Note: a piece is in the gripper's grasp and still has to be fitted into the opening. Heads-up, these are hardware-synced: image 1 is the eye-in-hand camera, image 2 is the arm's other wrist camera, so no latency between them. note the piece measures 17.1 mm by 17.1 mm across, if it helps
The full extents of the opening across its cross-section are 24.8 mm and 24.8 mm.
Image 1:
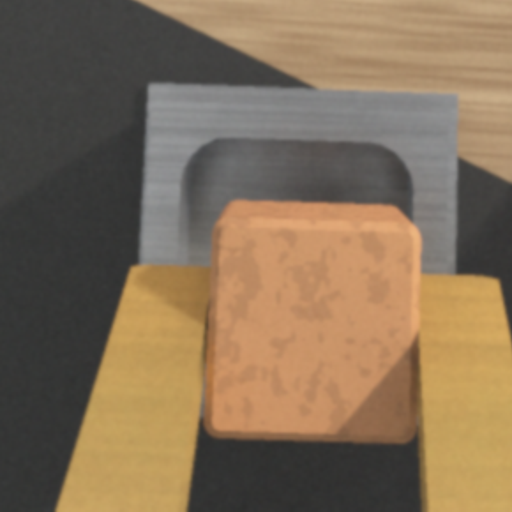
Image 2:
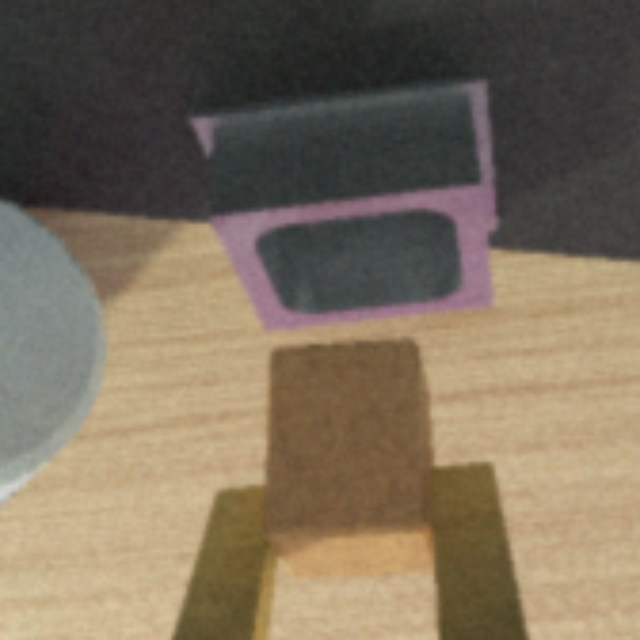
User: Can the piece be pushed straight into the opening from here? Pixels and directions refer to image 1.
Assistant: Yes. It's lined up and straight, so guide it straight in.
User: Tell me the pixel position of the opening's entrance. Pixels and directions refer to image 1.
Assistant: (294, 260)
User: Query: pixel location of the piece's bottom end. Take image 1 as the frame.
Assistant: (309, 294)
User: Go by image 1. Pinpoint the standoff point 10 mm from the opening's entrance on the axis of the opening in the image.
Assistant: (291, 269)
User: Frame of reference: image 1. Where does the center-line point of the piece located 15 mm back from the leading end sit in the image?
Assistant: (312, 318)
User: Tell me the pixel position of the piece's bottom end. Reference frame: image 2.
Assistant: (352, 370)
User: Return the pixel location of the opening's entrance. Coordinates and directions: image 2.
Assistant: (363, 265)
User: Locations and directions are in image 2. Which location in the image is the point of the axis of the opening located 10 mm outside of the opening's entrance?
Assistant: (368, 337)
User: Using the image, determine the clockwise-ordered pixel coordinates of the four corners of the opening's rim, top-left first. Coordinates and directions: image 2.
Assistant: (246, 229), (453, 204), (466, 297), (286, 317)
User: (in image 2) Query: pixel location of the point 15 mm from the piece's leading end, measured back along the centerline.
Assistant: (354, 496)
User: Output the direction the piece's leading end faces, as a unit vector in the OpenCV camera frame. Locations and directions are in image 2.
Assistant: [-0.02, -0.82, 0.57]
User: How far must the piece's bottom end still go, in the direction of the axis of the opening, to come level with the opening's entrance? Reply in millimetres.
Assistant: 14.8 mm
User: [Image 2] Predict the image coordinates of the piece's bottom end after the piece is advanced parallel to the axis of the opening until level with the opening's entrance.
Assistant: (346, 260)
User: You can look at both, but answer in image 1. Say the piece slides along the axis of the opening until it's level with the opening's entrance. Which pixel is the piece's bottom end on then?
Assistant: (312, 277)
